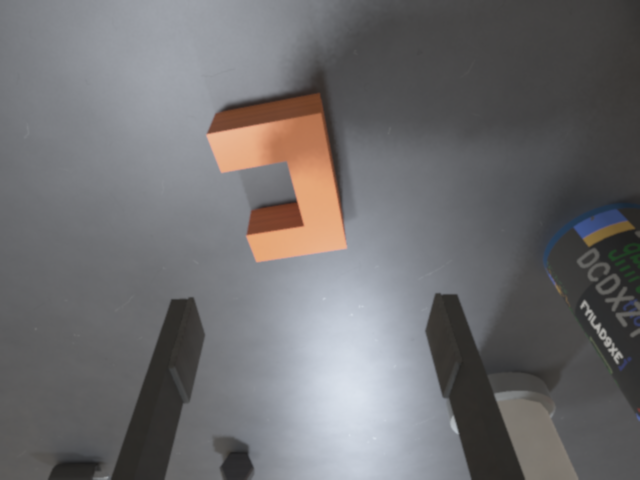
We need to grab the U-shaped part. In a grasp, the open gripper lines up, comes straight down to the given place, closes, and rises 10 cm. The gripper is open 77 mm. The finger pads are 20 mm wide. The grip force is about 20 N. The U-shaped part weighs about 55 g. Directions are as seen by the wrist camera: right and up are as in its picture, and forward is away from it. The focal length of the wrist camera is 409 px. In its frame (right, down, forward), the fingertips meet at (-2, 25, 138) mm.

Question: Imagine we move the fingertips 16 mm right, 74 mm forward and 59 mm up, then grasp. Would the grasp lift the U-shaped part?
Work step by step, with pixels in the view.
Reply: Open fingertips: (272, 174) and (422, 172)
Their height above the table: 5 mm
Way in: clear.
The fingers overlap it by 17 mm from their tips.
Width at the pads: 18 mm
Once gripped, the pads press on it head-on.
Weight: about 55 g
Center of mass: (293, 183), 11 mm horizontally from the middle of where it's gripped
The pads can hold that.
Answer: Yes.
